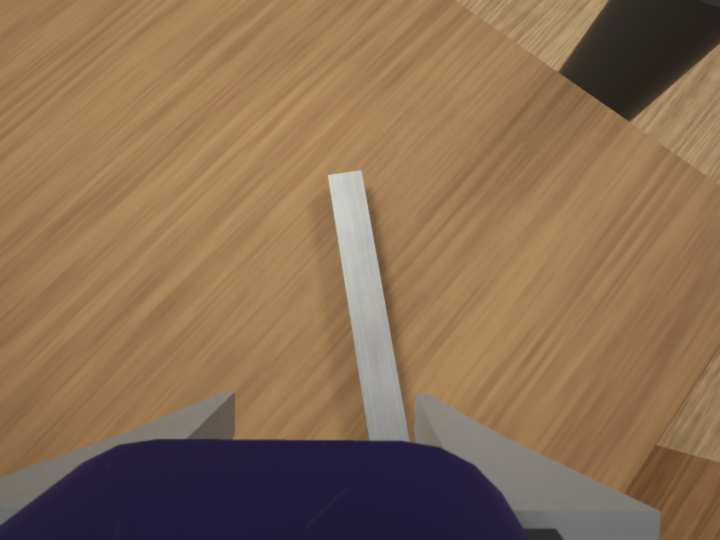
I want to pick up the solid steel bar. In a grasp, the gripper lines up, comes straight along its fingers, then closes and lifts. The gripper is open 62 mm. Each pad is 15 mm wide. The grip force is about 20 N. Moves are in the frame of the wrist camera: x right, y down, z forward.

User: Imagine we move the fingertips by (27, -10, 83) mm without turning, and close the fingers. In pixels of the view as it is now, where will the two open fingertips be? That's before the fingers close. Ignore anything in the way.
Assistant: (330, 340) and (442, 341)

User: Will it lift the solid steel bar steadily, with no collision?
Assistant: Yes

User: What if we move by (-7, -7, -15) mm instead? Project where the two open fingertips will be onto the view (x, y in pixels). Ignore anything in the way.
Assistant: (196, 408) and (397, 409)

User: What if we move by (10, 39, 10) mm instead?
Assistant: (270, 509) and (437, 510)

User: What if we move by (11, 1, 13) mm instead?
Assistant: (275, 402) and (439, 404)

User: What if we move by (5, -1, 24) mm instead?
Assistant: (266, 390) and (419, 391)
